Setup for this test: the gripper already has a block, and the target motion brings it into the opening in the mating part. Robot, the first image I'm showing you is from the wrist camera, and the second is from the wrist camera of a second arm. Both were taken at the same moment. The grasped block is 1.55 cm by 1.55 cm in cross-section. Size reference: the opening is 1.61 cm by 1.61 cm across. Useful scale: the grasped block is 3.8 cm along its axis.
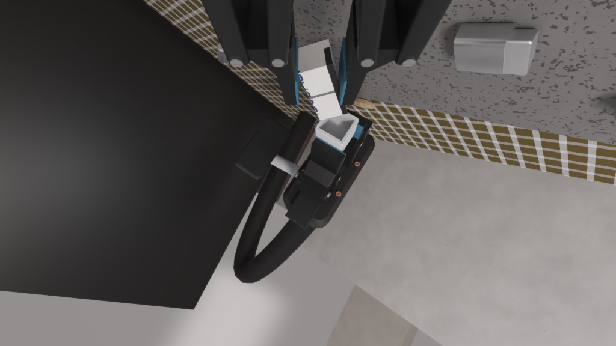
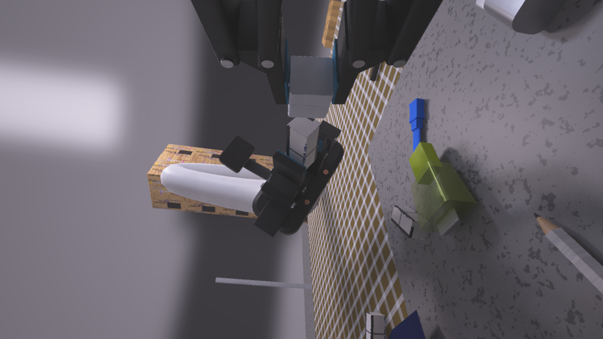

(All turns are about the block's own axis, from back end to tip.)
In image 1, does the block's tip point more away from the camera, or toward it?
away
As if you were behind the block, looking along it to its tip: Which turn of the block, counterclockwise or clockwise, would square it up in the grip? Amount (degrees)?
clockwise, 5°
